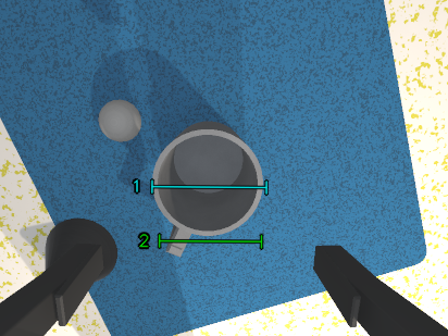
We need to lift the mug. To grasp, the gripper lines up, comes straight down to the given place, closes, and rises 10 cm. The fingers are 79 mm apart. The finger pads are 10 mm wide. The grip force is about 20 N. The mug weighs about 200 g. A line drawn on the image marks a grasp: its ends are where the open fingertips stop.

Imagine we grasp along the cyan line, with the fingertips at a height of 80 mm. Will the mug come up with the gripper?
Yes.
